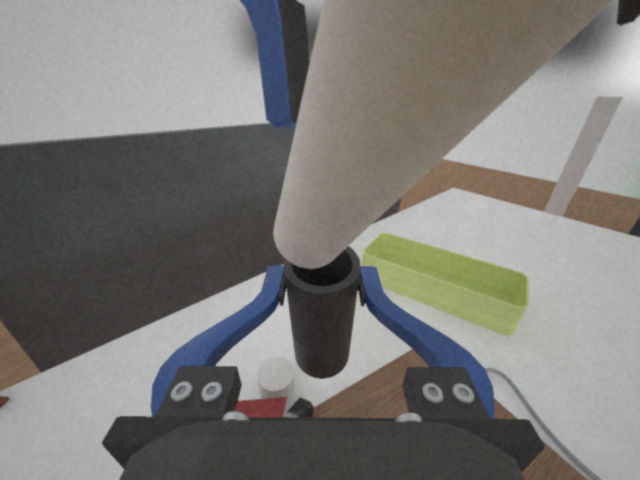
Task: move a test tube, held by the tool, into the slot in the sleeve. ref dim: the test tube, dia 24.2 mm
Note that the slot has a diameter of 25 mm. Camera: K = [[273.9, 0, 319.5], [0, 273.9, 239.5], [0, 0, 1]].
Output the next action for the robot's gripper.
Tilt the test tube's back end 13° left and 31° farther from the camera, pivoting on its tip. Move the test tube 4.9 mm right and 6.0 mm farther from the camera. Then push it straight in.
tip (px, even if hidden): [308, 234]
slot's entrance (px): [322, 262]
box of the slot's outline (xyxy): [291, 243, 352, 286]
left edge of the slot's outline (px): [291, 263]
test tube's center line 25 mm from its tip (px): [327, 202]
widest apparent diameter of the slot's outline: 61 px
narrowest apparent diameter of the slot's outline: 43 px
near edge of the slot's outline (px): [323, 286]
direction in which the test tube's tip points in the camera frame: [-0.23, 0.32, 0.92]
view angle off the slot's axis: 45°
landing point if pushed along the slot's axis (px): [310, 273]
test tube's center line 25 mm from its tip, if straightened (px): [306, 167]
